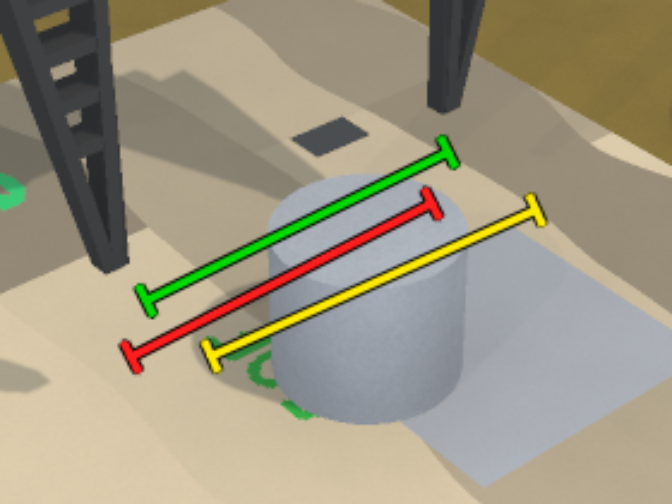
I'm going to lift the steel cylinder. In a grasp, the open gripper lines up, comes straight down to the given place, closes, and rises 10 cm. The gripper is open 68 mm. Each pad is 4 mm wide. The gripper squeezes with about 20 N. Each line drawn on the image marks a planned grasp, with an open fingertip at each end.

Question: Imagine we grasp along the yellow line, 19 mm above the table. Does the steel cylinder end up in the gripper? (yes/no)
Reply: yes
